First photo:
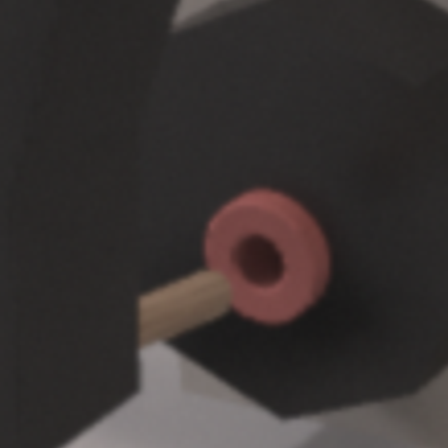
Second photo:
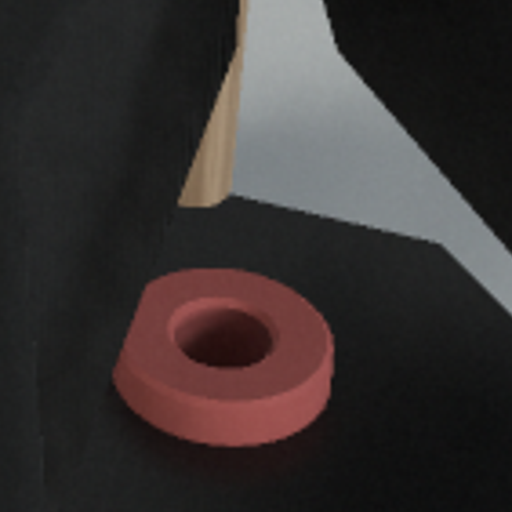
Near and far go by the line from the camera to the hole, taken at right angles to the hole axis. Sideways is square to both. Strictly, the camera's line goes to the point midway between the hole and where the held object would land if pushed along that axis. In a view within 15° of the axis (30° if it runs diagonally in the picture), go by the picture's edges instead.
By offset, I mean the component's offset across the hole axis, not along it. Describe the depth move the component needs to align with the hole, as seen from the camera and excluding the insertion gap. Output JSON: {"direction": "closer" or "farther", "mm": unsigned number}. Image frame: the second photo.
{"direction": "farther", "mm": 3}
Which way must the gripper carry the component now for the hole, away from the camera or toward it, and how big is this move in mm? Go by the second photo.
Away from the camera, 3 mm.
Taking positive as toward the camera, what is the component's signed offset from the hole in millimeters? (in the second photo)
+3 mm
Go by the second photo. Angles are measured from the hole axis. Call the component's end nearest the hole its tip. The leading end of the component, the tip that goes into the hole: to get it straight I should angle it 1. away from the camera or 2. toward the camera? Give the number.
2
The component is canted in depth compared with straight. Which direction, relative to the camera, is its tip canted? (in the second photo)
Away from the camera
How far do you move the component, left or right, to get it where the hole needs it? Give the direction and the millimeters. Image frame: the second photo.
2 mm right
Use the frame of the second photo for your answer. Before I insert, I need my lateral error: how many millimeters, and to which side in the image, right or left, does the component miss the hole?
2 mm, left
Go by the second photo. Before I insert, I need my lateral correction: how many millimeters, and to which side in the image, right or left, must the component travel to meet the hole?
2 mm, right
